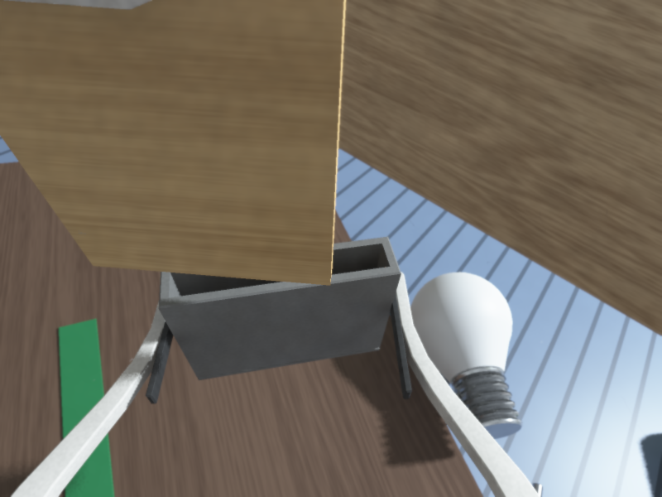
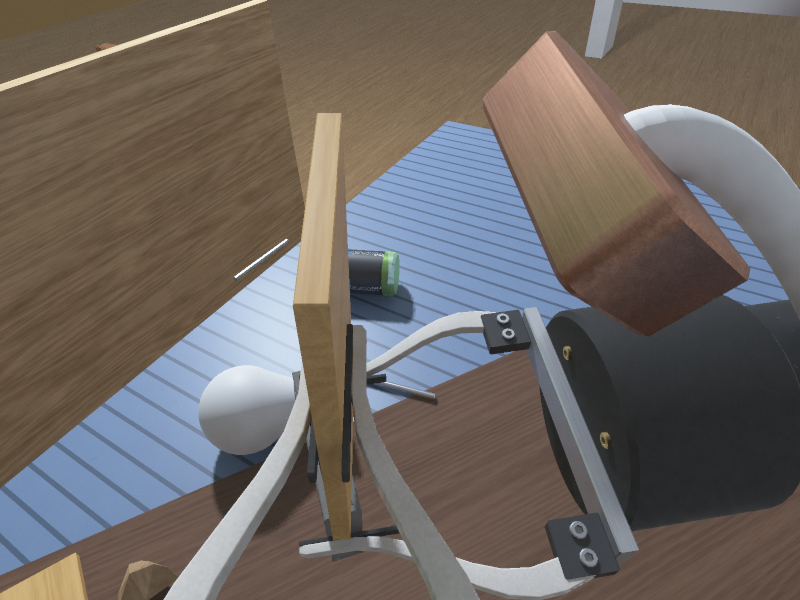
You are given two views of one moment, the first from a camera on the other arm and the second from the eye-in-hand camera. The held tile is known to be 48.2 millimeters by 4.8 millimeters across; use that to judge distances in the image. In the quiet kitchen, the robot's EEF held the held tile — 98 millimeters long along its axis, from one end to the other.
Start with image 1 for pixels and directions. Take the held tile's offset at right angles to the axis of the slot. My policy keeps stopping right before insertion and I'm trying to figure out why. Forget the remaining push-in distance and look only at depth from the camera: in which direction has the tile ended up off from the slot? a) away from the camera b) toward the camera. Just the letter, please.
b
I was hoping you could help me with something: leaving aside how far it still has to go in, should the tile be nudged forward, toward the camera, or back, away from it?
back
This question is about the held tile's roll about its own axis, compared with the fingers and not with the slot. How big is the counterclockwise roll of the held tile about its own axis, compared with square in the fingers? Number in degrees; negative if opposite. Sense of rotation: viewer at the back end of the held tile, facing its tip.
0
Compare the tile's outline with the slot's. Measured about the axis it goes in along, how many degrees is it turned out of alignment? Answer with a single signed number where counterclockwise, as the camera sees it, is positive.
-16 degrees
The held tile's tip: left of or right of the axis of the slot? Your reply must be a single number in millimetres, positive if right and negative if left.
-14.1
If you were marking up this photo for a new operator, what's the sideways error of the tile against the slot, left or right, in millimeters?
Left, 14.1 mm
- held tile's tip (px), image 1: [213, 266]
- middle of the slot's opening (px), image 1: [281, 269]
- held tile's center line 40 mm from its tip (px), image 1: [154, 88]
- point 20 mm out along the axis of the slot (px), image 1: [275, 210]
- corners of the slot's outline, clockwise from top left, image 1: [169, 271], [382, 243], [390, 266], [168, 297]
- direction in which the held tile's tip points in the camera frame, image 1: [-0.02, 0.61, 0.79]
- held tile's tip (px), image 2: [344, 455]
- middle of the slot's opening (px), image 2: [323, 434]
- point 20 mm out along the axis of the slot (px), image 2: [318, 403]
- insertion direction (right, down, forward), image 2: [-0.03, 0.66, 0.75]
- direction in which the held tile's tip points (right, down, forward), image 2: [-0.03, 0.66, 0.75]
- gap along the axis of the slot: 10.0 mm
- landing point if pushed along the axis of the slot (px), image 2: [345, 469]
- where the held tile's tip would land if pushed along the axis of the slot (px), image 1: [221, 292]
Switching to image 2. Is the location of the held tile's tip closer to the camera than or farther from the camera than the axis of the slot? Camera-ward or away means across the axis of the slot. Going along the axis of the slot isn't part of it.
closer
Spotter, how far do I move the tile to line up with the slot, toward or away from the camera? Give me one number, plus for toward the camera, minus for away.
-13.3 mm
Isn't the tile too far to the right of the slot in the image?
Yes
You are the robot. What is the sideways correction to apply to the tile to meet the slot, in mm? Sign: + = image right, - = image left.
-5.8 mm
